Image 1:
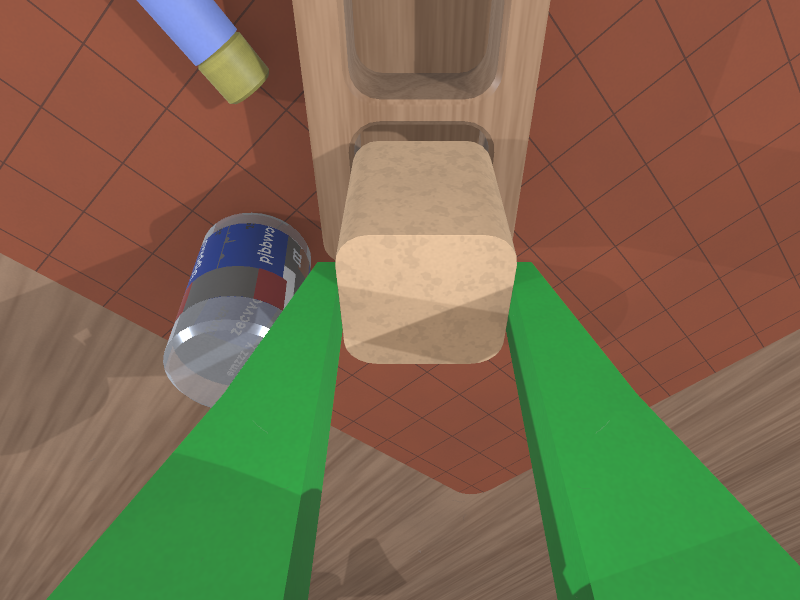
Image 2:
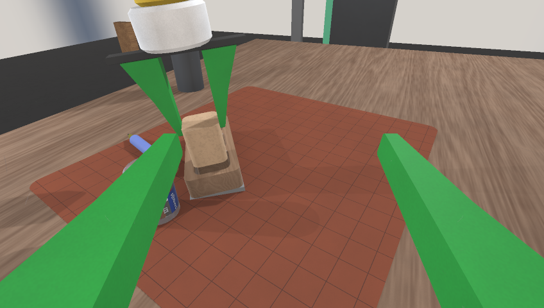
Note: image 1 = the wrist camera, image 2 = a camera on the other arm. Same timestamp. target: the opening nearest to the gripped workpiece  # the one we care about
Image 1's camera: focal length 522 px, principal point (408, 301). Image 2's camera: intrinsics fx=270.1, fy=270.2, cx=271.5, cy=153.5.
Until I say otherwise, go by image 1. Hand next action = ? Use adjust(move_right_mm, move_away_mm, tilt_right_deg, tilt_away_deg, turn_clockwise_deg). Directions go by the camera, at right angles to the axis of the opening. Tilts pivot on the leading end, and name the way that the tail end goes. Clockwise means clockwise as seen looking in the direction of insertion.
adjust(0.0, -0.2, 0, 0, 0)
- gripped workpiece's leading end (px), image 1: (421, 203)
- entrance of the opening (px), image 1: (420, 189)
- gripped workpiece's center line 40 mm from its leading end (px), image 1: (424, 296)
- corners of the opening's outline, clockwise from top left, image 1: (351, 126), (492, 126), (479, 242), (360, 242)
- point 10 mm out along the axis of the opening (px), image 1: (421, 207)
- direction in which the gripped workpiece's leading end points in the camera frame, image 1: [0.00, -0.66, 0.76]
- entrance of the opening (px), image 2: (211, 161)
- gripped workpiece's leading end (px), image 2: (210, 155)
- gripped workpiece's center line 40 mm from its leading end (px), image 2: (200, 123)
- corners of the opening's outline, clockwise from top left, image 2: (194, 156), (226, 149), (229, 167), (194, 175)
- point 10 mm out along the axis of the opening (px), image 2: (209, 154)
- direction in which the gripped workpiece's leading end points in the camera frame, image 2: [0.11, 0.82, 0.56]
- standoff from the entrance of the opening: 8 mm
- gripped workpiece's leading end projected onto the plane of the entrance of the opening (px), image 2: (211, 161)
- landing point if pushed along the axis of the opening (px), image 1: (420, 189)
